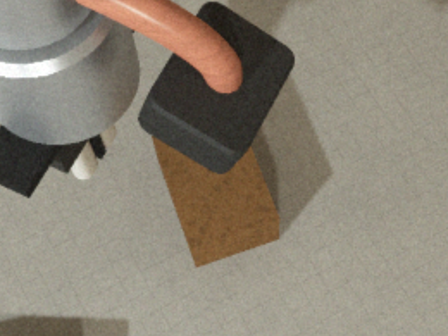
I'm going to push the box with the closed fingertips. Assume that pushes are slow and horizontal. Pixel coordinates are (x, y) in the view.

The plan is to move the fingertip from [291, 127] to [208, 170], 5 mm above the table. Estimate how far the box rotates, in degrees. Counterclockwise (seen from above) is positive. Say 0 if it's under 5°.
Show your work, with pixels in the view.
In the view, it goes mostly left.
The center of mass is at [216, 188]. Projected to the push's height, it's at [217, 196].
The push's line passes above the center of mass.
Pushing left, above the center of mass, turns it counterclockwise.
Answer: 32
